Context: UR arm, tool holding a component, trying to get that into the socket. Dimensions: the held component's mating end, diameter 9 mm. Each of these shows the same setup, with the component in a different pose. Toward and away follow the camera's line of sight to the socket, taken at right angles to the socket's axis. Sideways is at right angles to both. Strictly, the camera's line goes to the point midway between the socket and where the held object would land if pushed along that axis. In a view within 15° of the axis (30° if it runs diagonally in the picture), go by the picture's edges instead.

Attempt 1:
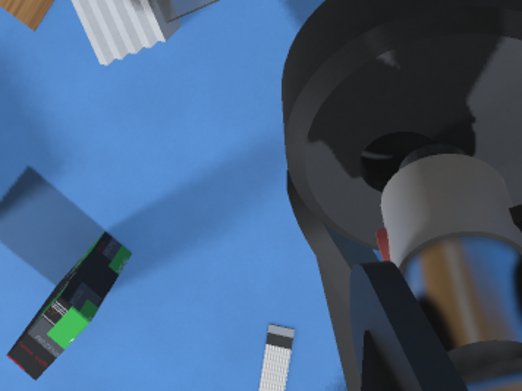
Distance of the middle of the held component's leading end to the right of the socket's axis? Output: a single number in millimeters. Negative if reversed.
+3.8
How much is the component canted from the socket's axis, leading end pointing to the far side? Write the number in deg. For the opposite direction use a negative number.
0
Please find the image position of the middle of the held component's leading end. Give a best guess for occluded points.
[435, 171]
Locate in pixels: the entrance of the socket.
[400, 163]

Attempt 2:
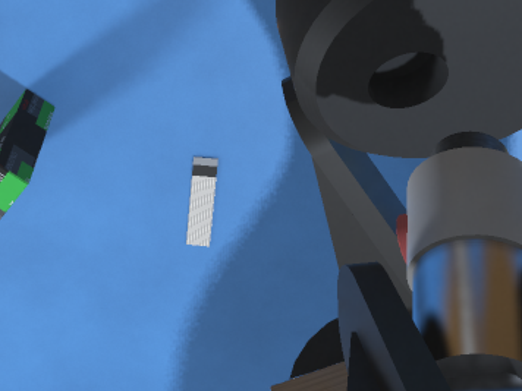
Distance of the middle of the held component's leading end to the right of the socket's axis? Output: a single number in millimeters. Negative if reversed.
+3.3
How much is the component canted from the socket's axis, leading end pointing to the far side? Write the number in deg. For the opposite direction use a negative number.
+11
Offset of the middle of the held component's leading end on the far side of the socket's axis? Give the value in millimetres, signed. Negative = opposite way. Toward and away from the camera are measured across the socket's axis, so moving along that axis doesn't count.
+3.4
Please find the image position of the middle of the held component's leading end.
[469, 157]
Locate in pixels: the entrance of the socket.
[408, 81]

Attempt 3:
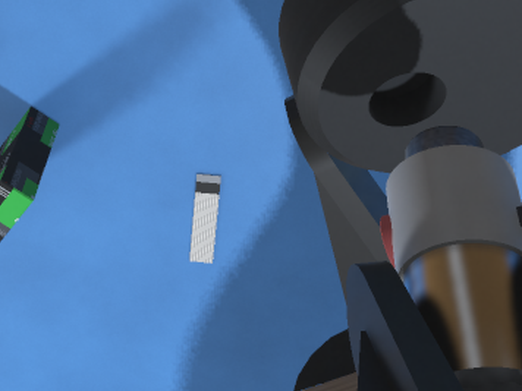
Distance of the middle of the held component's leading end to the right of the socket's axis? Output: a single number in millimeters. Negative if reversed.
+1.8
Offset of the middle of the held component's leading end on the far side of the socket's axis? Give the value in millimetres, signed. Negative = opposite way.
-3.6
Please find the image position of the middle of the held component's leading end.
[443, 149]
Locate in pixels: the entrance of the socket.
[407, 100]
